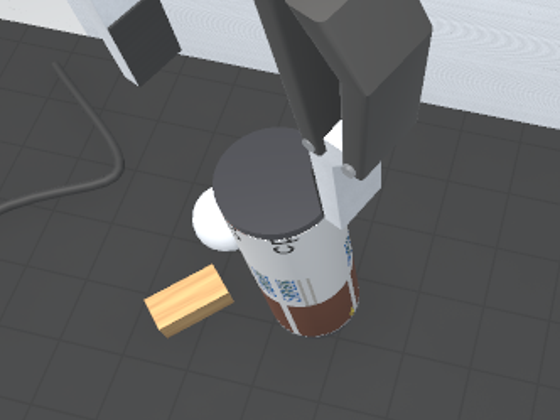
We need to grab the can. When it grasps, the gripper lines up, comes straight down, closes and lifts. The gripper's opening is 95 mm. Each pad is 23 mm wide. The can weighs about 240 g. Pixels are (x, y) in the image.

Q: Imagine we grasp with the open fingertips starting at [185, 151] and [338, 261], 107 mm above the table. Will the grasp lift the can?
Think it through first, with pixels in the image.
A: Way in: clear.
The fingers overlap it by 27 mm from their tips.
Width at the pads: 55 mm
Once gripped, the pads press on it head-on.
Weight: about 240 g
Center of mass: [298, 248], 5 mm horizontally from the middle of where it's gripped
The pads can hold that.
Answer: Yes.
